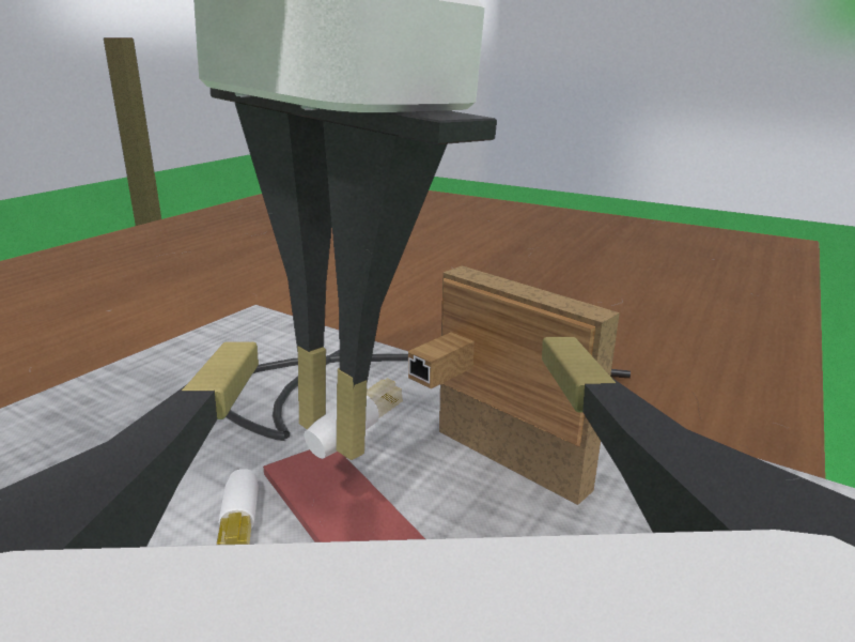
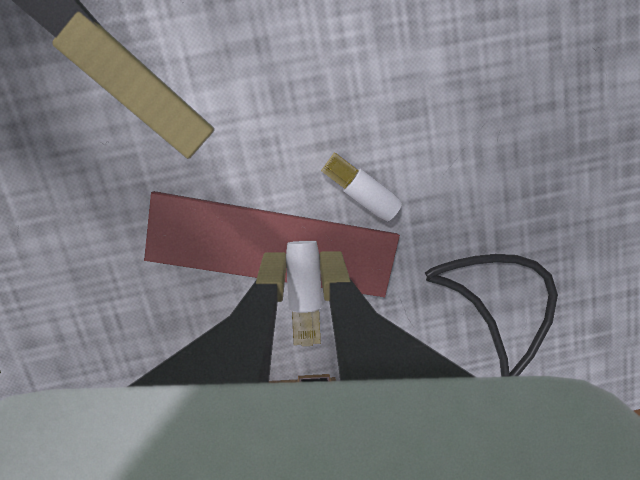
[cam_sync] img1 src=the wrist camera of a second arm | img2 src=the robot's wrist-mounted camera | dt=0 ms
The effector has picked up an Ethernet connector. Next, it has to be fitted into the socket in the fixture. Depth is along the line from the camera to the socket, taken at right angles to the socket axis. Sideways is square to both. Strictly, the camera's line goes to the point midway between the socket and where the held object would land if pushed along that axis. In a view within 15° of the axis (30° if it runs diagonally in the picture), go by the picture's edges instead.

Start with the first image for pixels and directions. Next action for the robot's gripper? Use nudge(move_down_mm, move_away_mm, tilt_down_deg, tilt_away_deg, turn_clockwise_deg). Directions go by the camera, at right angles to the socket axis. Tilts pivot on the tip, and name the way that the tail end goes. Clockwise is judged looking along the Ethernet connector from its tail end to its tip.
nudge(-2.7, 1.7, -8, -4, -2)
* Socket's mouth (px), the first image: (419, 370)
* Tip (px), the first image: (392, 389)
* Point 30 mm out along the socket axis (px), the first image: (369, 394)
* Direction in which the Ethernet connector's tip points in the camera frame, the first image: [0.66, -0.42, 0.62]
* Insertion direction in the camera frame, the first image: [0.69, -0.28, 0.67]
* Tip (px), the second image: (307, 342)
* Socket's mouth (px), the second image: (314, 382)
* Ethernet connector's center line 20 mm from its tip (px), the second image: (304, 297)
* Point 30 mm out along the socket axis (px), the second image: (313, 320)
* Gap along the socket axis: 19.4 mm
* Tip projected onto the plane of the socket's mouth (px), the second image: (307, 381)
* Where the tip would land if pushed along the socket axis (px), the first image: (423, 374)
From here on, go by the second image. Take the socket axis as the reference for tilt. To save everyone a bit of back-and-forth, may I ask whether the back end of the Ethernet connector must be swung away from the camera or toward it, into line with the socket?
Toward
